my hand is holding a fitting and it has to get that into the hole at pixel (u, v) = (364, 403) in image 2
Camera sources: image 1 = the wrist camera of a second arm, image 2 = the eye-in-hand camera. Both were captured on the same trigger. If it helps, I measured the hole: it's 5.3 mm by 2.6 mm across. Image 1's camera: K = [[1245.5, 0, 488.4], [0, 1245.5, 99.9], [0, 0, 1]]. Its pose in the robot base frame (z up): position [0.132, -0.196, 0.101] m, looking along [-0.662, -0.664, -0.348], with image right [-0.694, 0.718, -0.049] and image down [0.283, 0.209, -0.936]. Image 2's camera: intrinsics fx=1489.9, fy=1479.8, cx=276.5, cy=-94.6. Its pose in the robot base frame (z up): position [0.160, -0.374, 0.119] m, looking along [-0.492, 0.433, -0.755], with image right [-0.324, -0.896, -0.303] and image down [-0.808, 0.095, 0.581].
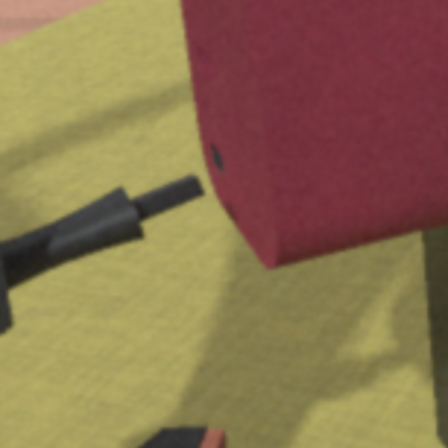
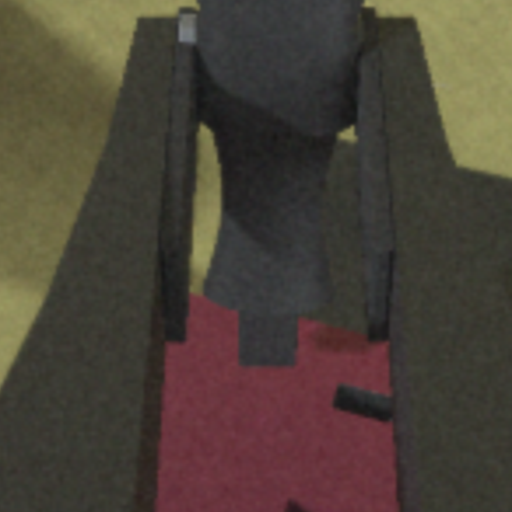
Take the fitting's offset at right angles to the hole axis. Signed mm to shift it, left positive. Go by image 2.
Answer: -8.7 mm
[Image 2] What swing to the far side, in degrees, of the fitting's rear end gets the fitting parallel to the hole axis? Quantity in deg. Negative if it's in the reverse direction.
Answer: -10.8
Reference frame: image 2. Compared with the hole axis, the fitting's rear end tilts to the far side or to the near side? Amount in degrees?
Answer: far side, 10.8°
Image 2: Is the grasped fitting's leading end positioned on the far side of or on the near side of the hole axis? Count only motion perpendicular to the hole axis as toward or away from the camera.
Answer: far side
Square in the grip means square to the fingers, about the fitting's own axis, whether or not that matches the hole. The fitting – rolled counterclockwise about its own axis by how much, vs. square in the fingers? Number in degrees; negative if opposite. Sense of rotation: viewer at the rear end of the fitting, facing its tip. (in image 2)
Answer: 0.2
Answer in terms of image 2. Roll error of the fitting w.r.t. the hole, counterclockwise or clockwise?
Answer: counterclockwise
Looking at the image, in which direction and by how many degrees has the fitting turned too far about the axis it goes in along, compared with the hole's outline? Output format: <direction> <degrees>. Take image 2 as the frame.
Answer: counterclockwise 17.6
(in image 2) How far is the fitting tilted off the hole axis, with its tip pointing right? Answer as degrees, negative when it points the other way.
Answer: -1.2
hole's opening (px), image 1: (217, 158)
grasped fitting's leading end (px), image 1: (198, 184)
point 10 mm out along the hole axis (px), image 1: (135, 176)
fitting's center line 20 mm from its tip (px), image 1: (26, 256)
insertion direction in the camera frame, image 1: [0.90, -0.19, 0.40]
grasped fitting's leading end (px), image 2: (267, 357)
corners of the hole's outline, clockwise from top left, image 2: (339, 383), (397, 398), (389, 423), (331, 407)
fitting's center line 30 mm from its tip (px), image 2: (277, 74)
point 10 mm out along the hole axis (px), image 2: (368, 334)
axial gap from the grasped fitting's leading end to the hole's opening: 4.3 mm
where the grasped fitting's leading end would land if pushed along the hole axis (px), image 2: (267, 386)
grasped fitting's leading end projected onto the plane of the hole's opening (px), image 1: (235, 175)
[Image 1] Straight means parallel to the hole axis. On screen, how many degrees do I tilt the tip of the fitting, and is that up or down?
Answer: 10.5°, down
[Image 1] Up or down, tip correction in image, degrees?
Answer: Down 10.5°
